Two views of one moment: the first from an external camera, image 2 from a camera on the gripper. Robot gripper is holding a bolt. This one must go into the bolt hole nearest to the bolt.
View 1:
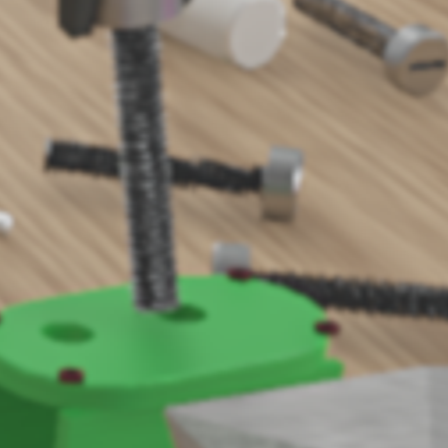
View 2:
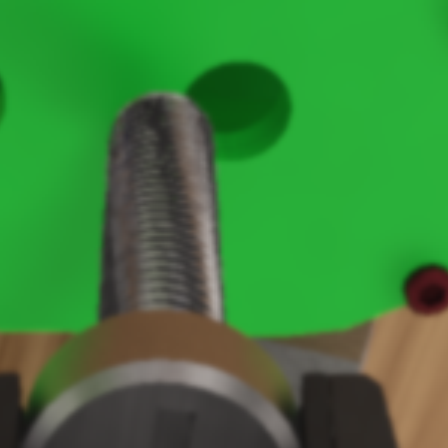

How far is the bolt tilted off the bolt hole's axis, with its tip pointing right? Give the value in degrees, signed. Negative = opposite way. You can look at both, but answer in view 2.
4

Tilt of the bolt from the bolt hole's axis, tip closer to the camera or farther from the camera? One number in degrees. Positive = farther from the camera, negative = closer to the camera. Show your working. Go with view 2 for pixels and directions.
If it were straight, the bolt would be seen about 30° from end-on
It's seen about 21° from end-on
Its back end leans 30 - 21 = 9° closer to the camera, so its tip points farther from the camera
So: 9

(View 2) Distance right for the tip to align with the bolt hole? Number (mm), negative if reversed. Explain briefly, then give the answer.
Tip at (161,138), bolt hole at (235,112)
Gap along the axis ≈ 2.4 mm
Pushed straight in, it lands at (157,123)
Its miss has a component of 78.2 px left
Scale that way ≈ 13.2 px/mm
Offset = 78.2 / 13.2 = 5.9 mm
So: 5.9
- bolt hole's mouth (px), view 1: (180,312)
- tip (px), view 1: (156,306)
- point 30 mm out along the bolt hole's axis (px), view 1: (202,130)
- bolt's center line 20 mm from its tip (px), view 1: (146,183)
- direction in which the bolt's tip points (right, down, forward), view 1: [0.11, 0.85, 0.52]
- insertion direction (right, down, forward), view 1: [-0.07, 0.82, 0.57]
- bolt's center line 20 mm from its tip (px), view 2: (161,245)
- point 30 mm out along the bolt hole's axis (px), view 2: (301,336)
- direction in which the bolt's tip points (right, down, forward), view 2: [0.00, -0.41, 0.91]
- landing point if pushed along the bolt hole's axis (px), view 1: (154,320)
